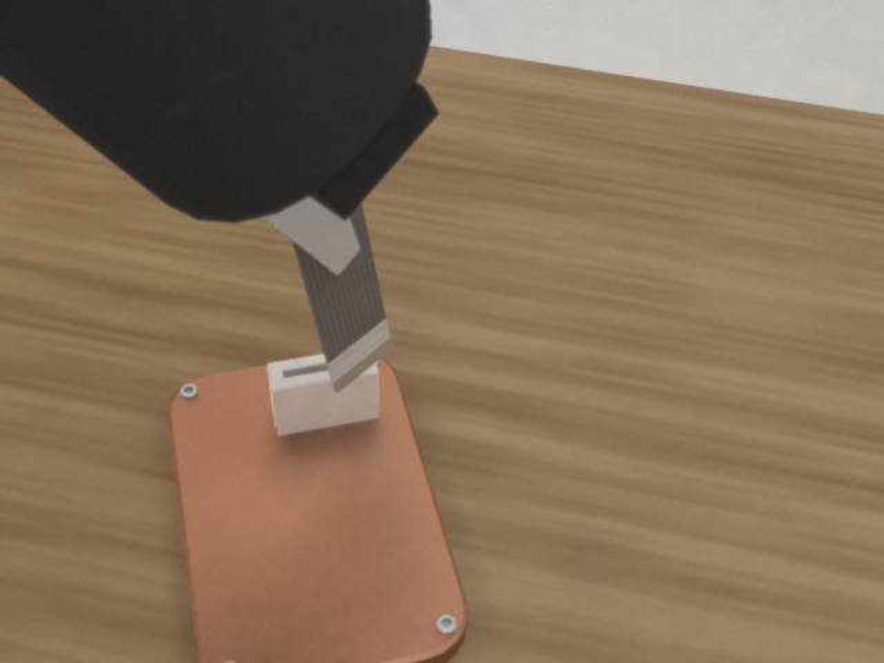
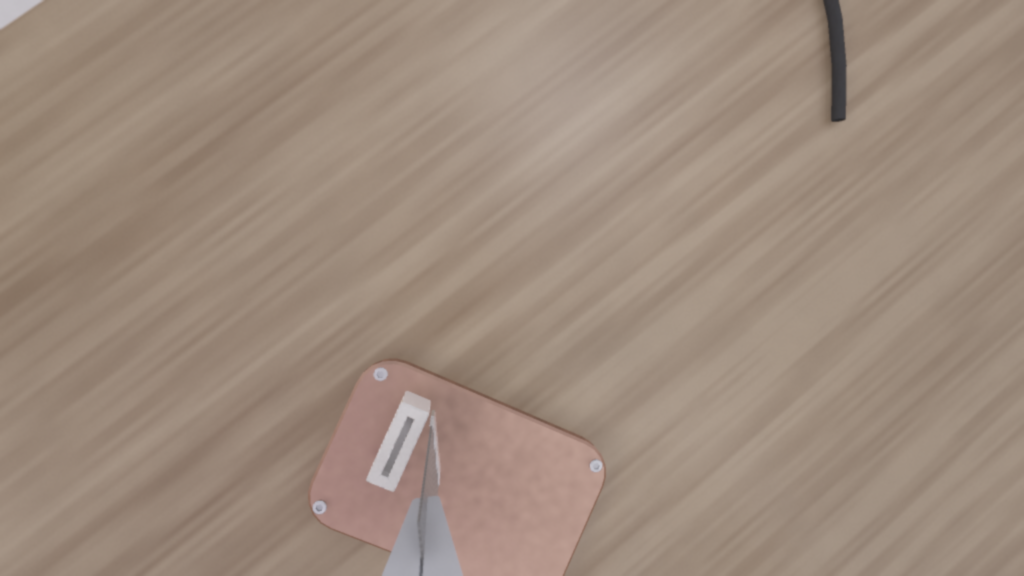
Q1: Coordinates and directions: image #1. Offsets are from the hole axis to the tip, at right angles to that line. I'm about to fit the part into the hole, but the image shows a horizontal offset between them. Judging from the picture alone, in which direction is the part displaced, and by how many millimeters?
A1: Right, 9 mm.
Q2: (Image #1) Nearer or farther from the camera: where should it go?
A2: farther
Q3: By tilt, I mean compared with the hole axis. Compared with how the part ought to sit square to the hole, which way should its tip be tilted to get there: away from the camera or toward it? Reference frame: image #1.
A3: Toward it
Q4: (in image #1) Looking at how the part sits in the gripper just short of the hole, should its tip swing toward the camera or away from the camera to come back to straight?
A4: Its tip should swing 4° toward the camera.
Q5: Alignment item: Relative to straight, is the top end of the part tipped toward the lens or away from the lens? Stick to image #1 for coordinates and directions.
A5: The top end is tipped 4° toward the lens.
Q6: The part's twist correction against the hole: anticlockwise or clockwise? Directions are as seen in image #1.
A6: The twist correction is clockwise.
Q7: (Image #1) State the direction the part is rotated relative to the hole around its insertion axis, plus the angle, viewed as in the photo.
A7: counterclockwise, 29°
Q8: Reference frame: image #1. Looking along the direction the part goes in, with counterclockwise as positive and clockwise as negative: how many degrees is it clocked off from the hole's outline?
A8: 29°
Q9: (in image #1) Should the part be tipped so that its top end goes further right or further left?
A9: right
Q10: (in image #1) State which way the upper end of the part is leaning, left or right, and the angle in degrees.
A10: Left, 8 degrees
